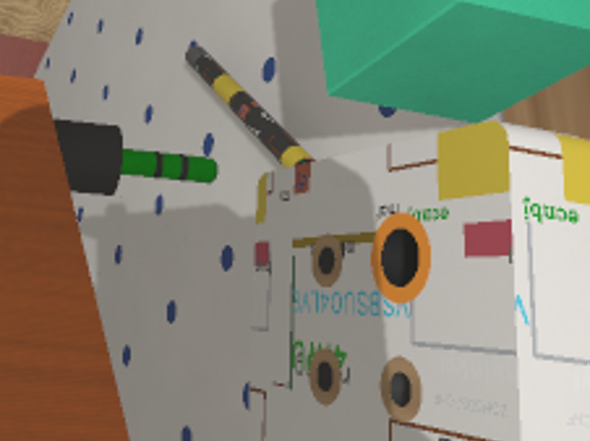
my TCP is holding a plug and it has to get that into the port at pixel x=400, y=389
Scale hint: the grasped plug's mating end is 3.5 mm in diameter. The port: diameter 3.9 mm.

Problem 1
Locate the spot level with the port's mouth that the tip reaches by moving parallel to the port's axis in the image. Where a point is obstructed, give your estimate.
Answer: (330, 190)
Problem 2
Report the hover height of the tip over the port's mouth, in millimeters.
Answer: 18
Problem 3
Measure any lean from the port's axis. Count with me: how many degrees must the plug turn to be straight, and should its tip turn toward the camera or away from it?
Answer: 6.1 degrees, away from the camera.
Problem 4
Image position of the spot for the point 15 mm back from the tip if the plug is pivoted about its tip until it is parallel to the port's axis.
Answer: (110, 153)
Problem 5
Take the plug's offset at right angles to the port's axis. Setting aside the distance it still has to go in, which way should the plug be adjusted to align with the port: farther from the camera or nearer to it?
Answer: Nearer
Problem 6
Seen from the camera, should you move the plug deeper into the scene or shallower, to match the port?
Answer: Shallower
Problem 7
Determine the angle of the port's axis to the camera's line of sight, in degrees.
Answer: 52.7
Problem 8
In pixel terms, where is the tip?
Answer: (214, 171)
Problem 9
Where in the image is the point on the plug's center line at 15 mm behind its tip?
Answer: (106, 159)
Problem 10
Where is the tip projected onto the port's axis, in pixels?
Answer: (262, 373)
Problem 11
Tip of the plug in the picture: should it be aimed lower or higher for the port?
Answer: lower
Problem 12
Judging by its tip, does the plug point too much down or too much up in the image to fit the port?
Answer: up
